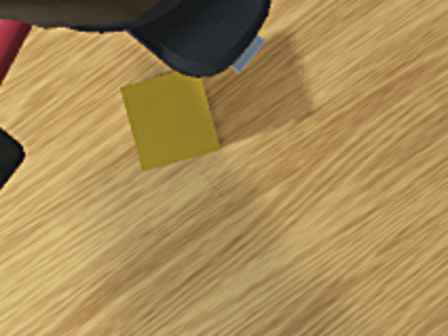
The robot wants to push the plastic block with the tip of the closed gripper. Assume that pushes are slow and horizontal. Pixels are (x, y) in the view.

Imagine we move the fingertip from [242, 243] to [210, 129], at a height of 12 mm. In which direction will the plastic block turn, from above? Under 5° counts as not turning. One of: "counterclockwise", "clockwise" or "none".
counterclockwise

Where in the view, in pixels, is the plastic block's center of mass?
[171, 118]

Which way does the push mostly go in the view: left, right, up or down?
up
